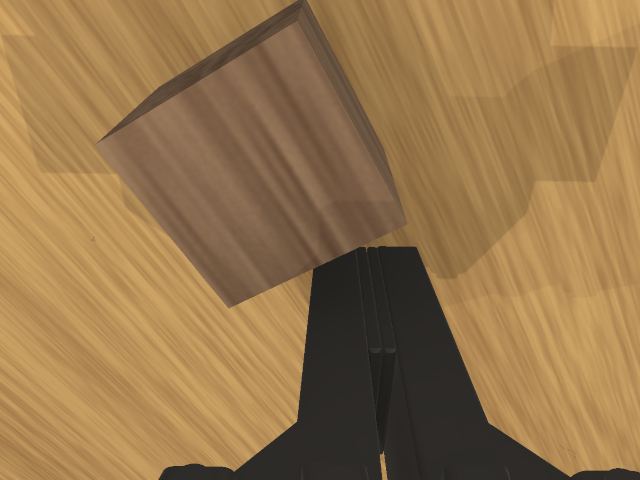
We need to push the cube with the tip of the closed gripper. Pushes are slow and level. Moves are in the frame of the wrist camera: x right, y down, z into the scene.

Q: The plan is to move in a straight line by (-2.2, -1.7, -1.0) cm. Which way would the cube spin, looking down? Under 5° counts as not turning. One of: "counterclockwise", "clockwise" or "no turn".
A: clockwise
